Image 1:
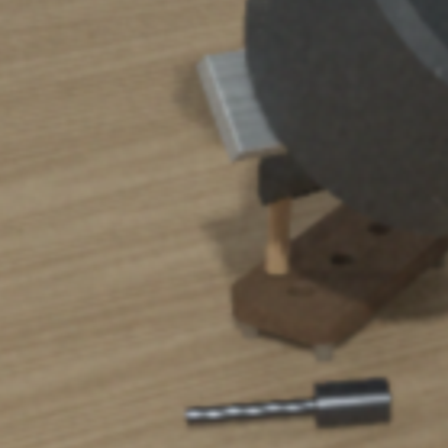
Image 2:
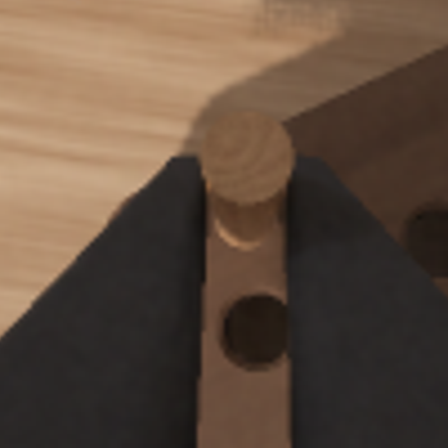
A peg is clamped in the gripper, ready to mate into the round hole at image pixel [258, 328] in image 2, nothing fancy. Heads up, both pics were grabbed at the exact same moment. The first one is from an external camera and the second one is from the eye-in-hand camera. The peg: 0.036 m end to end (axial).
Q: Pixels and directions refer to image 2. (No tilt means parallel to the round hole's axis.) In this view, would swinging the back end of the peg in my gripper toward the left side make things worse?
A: No

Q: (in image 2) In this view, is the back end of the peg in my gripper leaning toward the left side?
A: No

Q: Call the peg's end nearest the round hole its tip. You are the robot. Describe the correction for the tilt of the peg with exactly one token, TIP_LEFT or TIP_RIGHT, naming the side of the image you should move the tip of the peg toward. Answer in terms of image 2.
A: TIP_RIGHT

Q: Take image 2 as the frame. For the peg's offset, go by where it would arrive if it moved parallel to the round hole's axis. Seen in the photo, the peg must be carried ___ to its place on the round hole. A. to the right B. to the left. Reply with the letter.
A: A

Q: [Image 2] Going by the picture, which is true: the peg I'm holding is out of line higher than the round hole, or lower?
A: higher

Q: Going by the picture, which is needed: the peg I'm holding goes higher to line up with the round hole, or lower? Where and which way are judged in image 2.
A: lower

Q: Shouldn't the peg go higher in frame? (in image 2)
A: No
